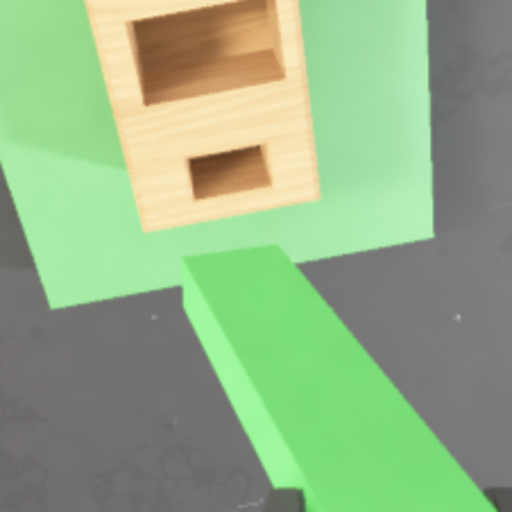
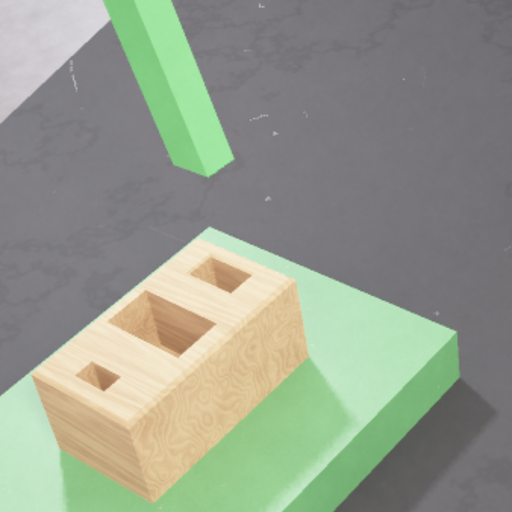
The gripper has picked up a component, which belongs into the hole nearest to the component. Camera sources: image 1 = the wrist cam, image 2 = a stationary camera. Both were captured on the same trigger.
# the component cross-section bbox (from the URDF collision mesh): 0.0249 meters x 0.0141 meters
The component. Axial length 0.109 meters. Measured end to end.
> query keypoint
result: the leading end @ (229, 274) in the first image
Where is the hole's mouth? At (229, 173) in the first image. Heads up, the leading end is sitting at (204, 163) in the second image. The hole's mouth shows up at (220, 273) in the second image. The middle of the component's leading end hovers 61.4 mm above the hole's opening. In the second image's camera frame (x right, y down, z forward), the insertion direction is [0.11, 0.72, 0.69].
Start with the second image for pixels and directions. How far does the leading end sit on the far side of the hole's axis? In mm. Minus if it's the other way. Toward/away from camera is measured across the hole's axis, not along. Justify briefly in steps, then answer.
The second image: leading end at (204, 163), hole at (220, 273)
The first image: leading end at (229, 274), hole at (229, 173)
Let g be the gap along the axis, d the offset away from the second image's camera, and s the offset to the right in the second image
s ≈ 3.4 mm
In the second image it looks 45.4 mm out along the axis: 0.78 g + 0.62 d = 45.4
In the first image it looks -5.3 mm across the axis (right is positive): 0.74 d - 0.67 s = -5.3
Solving: g = 61.5 mm, d = -4.1 mm
So: -4.1
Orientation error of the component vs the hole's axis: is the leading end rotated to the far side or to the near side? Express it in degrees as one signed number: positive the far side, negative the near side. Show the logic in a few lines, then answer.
If it were straight, the component would be seen about 56° from end-on
It's seen about 64° from end-on
Its rear end leans 64 - 56 = 8° to the far side, so its leading end points to the near side
So: -8
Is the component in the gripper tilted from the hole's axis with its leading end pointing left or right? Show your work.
Leading end at (204, 163)
50 mm back along its center line: (159, 54)
If it were straight, that would be at (180, 56)
The difference has a component of 20.8 px left
At about 2.6 px/mm, that's 20.8 / 2.6 = 8.0 mm
Its rear end leans asin(8.0 / 50) = 9° that way, so its leading end points right
So: right
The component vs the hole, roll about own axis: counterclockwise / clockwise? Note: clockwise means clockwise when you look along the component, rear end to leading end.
clockwise
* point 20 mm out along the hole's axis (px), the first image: (235, 201)
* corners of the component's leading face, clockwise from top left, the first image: (183, 258), (273, 245), (273, 290), (186, 303)
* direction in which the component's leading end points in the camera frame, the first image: [-0.29, -0.48, 0.83]
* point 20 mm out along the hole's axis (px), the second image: (212, 237)
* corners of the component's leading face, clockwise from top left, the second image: (176, 165), (199, 149), (232, 160), (208, 177)
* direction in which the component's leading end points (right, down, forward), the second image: [0.29, 0.75, 0.59]
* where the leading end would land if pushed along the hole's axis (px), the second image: (229, 277)
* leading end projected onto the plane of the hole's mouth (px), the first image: (213, 177)
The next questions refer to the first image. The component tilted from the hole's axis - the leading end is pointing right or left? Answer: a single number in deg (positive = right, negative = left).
-11
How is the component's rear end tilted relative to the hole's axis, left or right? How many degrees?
11° right
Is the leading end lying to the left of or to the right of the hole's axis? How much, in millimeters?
5.3 mm left
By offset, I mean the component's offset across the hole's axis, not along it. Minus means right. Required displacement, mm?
-5.3 mm
